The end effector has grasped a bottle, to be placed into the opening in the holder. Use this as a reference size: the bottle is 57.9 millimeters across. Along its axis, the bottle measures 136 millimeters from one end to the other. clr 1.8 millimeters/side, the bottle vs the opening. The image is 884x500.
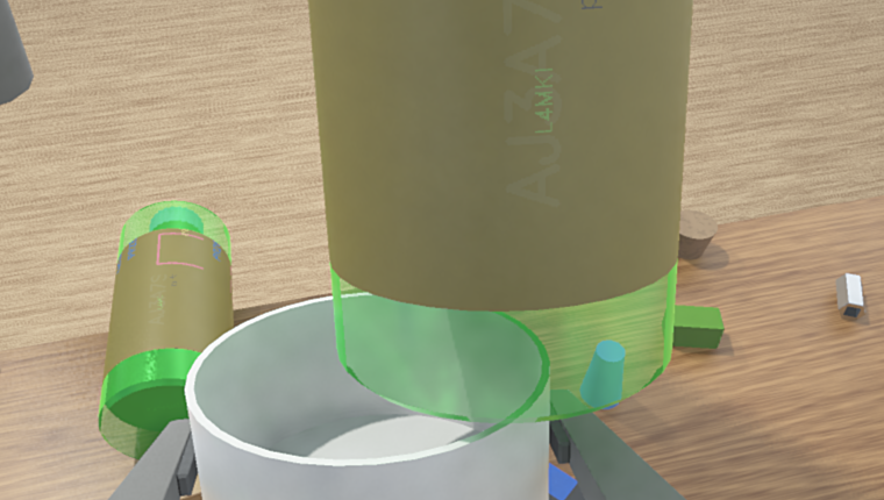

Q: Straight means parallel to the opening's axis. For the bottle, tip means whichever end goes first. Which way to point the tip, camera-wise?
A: Away from the camera.
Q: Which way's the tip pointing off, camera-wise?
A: Toward the camera.
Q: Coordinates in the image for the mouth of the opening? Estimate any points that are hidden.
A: (368, 360)
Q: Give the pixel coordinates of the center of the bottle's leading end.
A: (500, 345)
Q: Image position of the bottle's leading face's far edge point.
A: (487, 291)
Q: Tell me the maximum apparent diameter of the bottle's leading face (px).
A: 308 px
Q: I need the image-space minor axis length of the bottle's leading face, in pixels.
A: 132 px
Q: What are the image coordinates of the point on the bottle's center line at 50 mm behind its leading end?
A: (496, 58)
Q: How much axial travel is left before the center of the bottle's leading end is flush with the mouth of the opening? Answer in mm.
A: 1.9 mm
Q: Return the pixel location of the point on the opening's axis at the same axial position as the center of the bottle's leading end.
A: (367, 351)
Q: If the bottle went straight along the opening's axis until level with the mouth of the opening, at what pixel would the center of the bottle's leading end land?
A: (500, 355)
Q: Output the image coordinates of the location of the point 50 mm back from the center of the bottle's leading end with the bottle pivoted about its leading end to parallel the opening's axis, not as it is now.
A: (497, 59)
